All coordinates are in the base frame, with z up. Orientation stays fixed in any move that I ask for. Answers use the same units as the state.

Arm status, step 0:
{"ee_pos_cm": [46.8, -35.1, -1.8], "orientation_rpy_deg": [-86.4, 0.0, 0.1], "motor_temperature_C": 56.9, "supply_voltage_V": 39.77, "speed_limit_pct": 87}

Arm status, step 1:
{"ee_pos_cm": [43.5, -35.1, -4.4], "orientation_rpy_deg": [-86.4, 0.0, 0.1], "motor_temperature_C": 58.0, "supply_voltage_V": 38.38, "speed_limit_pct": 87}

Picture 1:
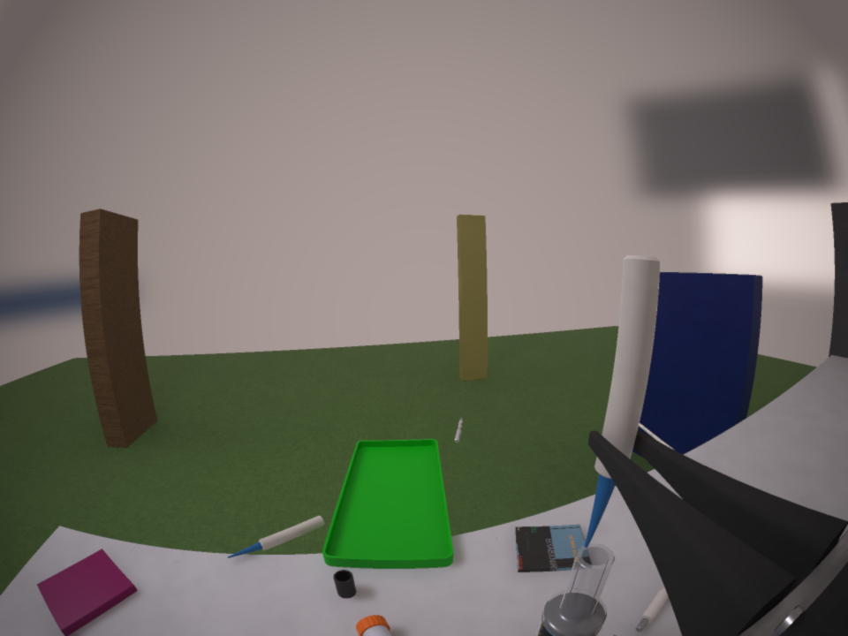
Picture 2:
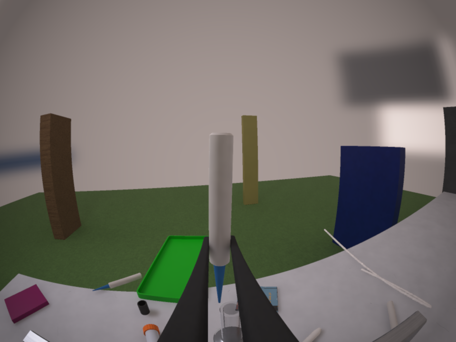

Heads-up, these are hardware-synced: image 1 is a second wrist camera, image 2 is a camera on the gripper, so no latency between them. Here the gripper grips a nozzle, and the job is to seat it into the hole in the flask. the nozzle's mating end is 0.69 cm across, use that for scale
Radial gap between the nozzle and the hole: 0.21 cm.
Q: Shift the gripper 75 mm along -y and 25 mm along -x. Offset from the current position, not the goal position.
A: [-2.5, -7.5, 0.0]

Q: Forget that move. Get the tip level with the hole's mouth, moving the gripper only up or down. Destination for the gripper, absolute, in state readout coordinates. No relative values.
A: [43.5, -35.1, -5.4]

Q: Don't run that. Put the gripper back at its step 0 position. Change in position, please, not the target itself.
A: [3.3, 0.0, 2.6]
